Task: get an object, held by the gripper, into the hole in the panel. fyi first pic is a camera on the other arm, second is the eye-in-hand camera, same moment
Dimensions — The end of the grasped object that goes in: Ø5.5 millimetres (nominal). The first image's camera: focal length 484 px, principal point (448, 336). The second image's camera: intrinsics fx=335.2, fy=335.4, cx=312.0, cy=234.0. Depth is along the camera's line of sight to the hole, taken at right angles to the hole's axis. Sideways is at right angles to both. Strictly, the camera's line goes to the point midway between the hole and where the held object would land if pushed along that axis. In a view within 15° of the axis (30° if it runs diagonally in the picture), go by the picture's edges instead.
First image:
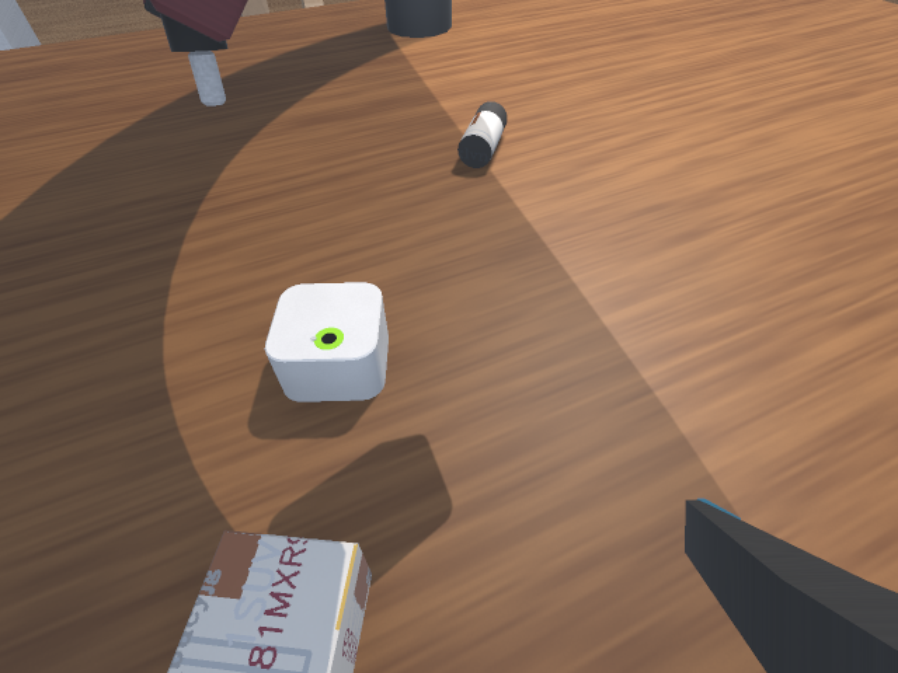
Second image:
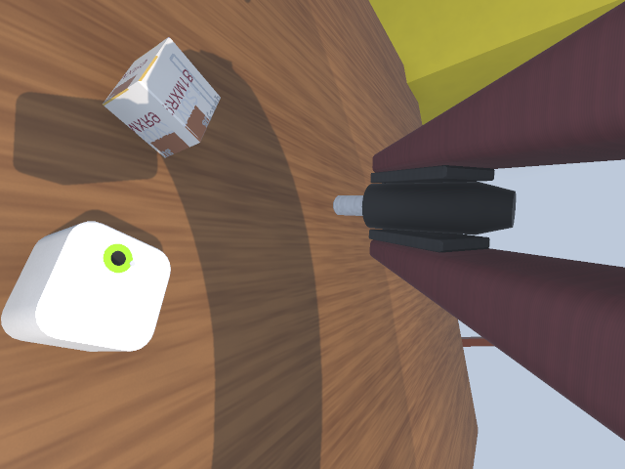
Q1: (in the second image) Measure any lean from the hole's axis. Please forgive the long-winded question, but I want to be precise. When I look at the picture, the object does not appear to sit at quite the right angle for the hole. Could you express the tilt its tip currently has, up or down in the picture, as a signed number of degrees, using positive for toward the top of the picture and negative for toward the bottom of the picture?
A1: +13°
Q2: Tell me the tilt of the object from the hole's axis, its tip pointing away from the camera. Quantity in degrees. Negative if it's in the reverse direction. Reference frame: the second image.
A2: 8
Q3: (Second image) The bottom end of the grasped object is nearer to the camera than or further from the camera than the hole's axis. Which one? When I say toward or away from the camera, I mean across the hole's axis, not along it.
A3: further
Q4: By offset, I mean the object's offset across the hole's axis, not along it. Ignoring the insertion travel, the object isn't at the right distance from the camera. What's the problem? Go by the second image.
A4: It's too far from the camera.
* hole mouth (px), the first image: (328, 338)
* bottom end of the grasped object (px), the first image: (214, 104)
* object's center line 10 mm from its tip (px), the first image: (201, 55)
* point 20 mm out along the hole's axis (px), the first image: (317, 301)
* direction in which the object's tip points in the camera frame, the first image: [0.03, 0.83, 0.55]
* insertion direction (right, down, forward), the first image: [0.01, 0.66, 0.75]
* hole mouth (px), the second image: (118, 258)
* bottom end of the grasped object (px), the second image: (336, 205)
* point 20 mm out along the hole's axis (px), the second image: (150, 250)
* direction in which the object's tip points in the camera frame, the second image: [-0.82, -0.07, 0.57]
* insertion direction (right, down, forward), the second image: [-0.86, 0.18, 0.48]
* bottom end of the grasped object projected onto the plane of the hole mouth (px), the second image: (141, 252)
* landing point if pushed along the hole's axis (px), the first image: (305, 350)
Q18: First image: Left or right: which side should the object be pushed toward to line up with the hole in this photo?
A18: right
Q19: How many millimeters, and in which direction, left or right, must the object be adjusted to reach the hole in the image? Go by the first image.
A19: 10 mm, right
